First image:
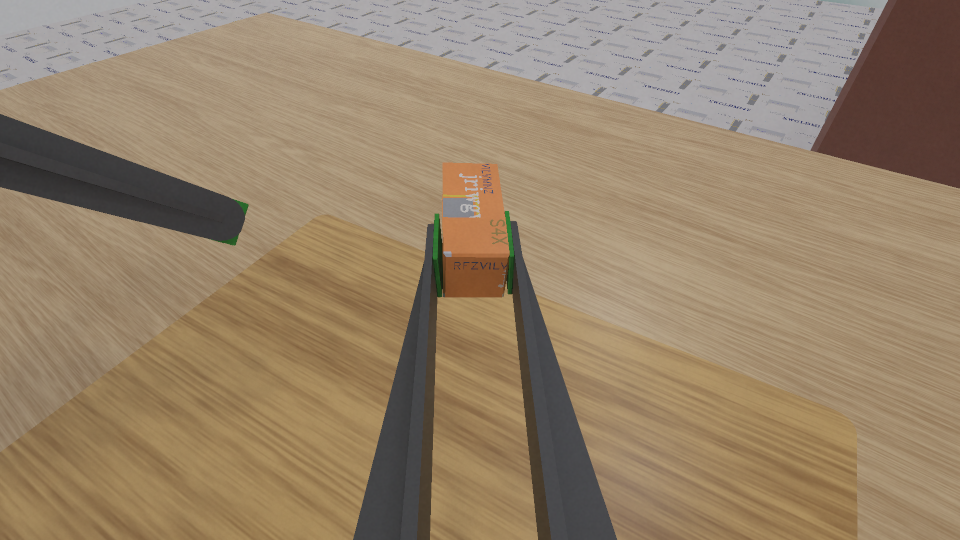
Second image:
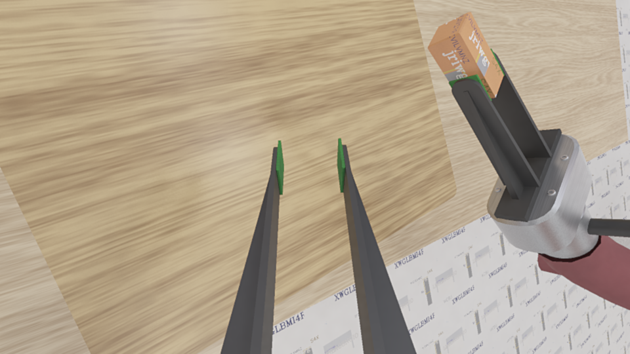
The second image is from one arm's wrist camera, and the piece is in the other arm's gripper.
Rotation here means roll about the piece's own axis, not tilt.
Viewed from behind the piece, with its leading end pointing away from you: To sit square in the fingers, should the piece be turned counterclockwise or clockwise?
Counterclockwise
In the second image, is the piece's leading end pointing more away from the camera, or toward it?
Toward
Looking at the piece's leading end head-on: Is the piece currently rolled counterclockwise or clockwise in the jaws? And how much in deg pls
Counterclockwise, 5°
